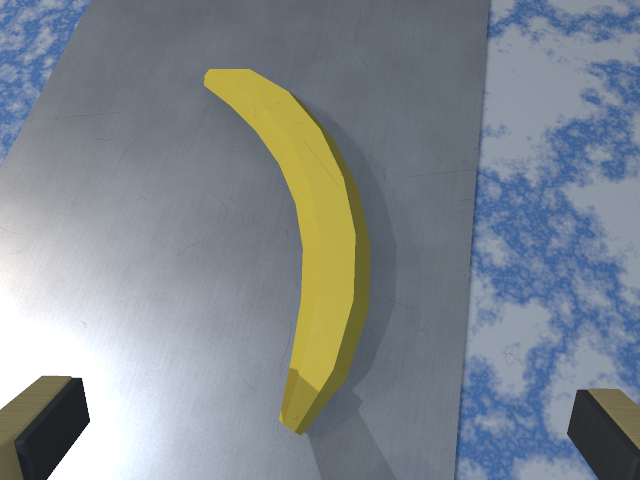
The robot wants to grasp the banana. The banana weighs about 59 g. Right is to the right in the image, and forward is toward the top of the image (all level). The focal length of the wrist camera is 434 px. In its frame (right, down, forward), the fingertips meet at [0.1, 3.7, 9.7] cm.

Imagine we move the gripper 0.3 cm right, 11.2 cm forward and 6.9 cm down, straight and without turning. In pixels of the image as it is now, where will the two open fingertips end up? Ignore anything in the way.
[216, 150] and [447, 153]

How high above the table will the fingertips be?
-0.2 cm

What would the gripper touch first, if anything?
The table

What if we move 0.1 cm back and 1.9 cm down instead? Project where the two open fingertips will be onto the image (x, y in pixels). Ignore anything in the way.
[122, 403] and [533, 414]

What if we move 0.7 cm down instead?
[103, 400] and [554, 411]
